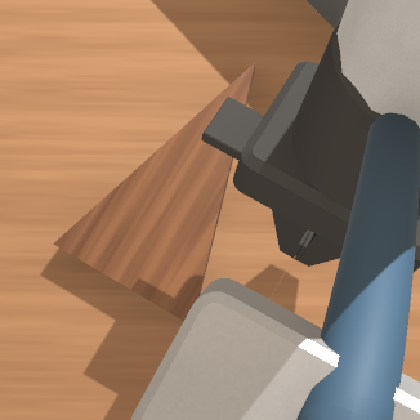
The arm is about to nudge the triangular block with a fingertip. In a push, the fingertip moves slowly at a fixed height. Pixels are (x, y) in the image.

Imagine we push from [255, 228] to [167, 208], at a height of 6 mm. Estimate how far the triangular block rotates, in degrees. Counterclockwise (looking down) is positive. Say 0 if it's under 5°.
0
